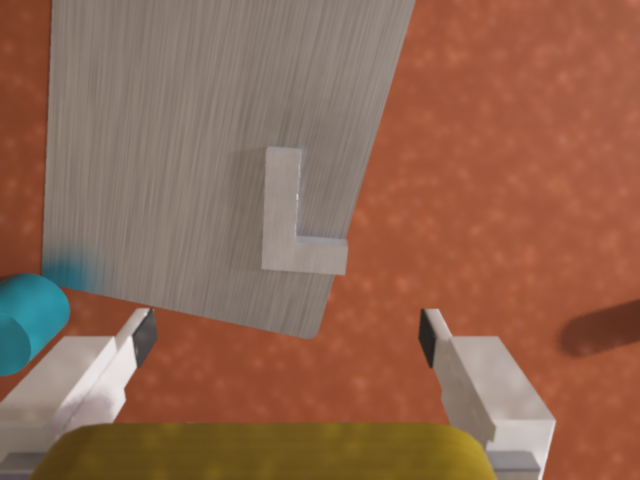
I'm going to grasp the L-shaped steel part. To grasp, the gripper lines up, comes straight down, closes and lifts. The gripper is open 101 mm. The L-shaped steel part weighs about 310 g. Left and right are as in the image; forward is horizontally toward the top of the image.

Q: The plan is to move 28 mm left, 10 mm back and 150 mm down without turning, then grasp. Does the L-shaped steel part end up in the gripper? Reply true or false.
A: true

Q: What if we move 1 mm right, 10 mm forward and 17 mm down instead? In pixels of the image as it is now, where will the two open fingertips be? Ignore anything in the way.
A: [170, 279] and [415, 279]

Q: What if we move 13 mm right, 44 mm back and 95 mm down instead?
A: [238, 303] and [401, 303]

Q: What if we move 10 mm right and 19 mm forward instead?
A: [177, 277] and [451, 278]

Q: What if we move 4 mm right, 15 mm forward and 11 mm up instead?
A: [149, 302] and [439, 302]

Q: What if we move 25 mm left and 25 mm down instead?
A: [117, 293] and [348, 293]

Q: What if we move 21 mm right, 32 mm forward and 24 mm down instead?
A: [218, 223] and [464, 223]

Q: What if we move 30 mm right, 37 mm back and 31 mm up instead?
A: [225, 462] and [515, 461]
